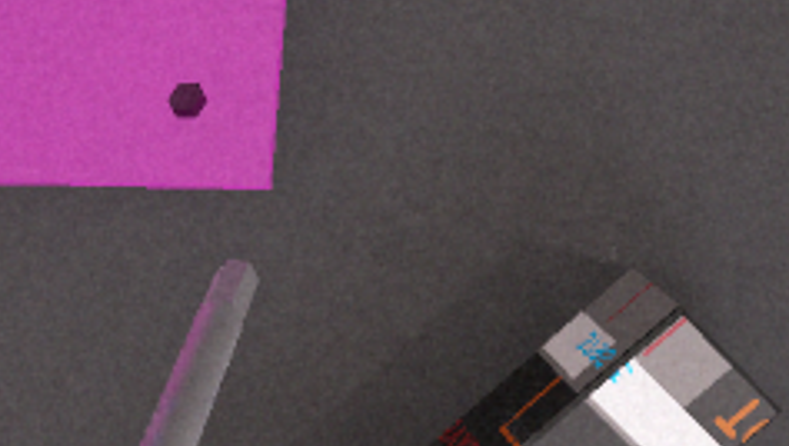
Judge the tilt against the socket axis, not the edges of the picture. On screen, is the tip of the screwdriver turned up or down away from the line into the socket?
up
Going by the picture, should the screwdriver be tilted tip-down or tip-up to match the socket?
tip-down
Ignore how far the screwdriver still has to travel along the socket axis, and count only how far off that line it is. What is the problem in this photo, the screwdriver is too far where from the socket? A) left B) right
A
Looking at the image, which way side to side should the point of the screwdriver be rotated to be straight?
Left
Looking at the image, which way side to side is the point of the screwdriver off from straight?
Right
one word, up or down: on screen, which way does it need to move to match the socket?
up
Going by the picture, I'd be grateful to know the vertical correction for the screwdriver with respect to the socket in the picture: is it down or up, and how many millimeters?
Up, 3.8 mm
